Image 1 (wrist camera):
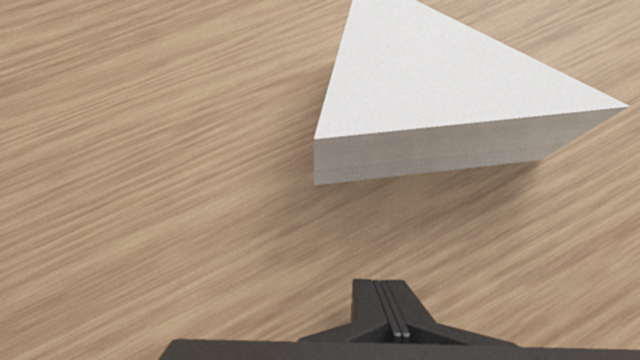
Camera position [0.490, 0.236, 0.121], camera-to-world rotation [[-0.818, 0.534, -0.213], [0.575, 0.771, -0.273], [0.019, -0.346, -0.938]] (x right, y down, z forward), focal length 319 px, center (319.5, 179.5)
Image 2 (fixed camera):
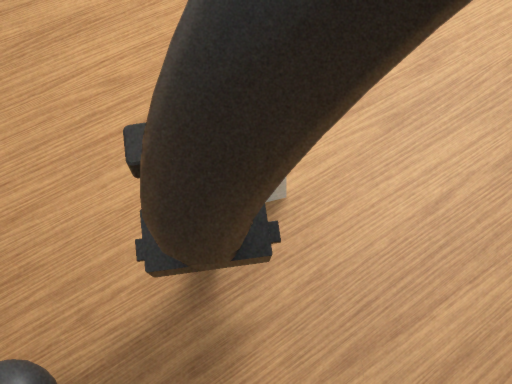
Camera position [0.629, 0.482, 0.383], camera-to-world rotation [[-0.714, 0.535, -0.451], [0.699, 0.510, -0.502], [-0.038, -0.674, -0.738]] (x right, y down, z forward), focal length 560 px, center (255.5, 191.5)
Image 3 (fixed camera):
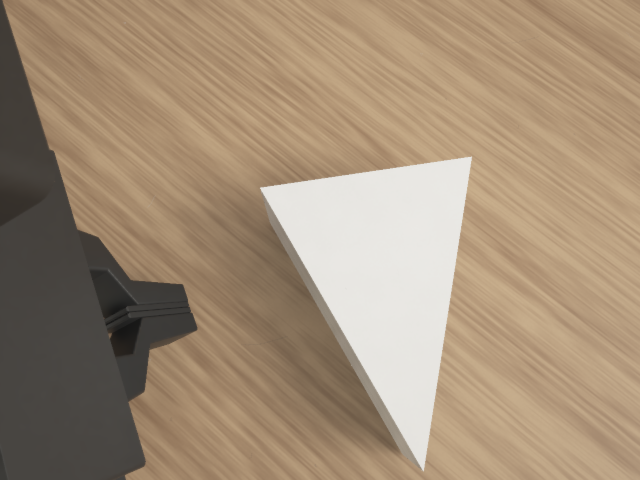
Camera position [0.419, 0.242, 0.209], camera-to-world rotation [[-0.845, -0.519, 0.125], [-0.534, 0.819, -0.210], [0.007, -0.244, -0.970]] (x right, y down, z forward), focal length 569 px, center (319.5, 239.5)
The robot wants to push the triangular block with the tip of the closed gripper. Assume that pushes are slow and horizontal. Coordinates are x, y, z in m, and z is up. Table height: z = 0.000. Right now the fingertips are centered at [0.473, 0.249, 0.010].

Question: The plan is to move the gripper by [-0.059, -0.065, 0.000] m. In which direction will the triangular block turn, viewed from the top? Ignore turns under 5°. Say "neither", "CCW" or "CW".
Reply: CW
